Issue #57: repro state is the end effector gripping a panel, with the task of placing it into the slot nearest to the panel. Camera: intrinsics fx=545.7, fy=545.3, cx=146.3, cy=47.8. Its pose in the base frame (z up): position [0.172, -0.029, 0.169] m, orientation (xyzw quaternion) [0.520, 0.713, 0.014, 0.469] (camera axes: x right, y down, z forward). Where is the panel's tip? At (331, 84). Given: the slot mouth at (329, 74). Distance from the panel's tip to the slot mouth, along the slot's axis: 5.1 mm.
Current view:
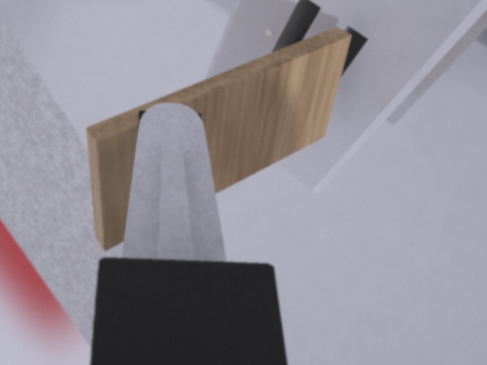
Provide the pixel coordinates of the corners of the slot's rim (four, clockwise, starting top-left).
(347, 25), (368, 39), (313, 115), (296, 102)

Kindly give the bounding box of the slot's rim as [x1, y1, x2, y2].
[296, 25, 368, 115]

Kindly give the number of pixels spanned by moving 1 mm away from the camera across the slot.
3.1

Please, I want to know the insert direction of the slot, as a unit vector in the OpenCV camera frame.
[0.66, -0.51, 0.56]

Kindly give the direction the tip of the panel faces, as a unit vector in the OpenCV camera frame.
[0.85, -0.30, 0.43]

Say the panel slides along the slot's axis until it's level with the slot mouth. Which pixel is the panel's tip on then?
(342, 72)

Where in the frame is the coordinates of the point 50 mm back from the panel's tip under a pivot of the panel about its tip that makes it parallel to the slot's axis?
(193, 245)

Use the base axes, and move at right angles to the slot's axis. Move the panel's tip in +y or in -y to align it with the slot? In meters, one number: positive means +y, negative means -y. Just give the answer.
-0.0026

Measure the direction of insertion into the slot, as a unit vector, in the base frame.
[0.00, 0.00, -1.00]

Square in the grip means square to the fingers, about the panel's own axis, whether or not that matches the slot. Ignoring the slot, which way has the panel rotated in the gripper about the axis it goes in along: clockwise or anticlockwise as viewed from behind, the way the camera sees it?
anticlockwise

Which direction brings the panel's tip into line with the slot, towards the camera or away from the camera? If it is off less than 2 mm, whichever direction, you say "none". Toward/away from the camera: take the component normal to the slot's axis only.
Away

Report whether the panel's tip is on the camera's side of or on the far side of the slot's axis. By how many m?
Camera's side, 0.0030 m

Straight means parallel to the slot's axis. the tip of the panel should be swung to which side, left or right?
left

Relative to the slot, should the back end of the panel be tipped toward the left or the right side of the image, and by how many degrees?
Toward the right side, 18 degrees

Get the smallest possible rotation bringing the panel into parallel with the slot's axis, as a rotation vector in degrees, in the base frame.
[-18, 4, 0]

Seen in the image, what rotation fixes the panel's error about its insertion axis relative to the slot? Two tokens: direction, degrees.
clockwise 17

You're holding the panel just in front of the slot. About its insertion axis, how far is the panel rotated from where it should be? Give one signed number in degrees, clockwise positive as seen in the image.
-17°
